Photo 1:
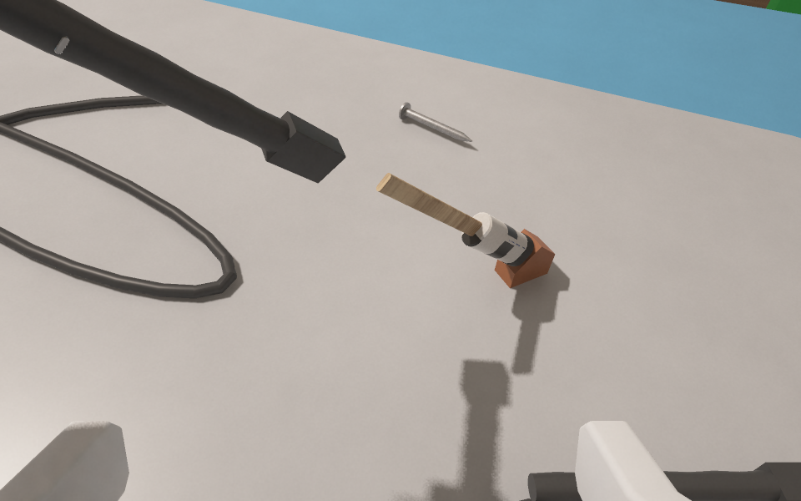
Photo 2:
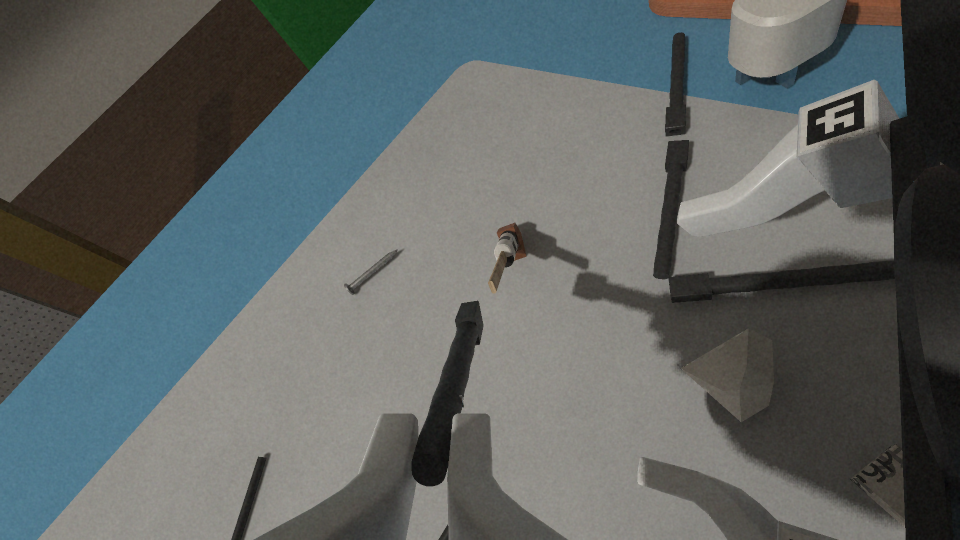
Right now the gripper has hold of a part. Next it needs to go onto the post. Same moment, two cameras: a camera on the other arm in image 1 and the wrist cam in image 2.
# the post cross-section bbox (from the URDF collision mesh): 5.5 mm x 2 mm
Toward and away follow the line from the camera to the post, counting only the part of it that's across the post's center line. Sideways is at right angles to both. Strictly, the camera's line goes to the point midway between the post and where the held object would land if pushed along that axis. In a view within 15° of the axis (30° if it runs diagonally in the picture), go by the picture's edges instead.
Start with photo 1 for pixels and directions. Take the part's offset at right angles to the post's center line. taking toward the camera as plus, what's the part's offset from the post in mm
-9.0 mm

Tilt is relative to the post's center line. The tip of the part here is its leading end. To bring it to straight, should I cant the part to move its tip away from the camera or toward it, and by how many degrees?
Tip toward the camera, 5°

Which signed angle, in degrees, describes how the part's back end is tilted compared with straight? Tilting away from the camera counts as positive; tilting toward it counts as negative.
-5°

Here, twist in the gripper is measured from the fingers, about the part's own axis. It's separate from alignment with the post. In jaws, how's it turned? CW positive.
-11°

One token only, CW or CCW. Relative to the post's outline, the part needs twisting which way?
CCW

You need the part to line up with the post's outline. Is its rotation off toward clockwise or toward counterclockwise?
It's off toward clockwise.

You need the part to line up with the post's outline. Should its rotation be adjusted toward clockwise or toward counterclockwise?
It should be adjusted toward counterclockwise.
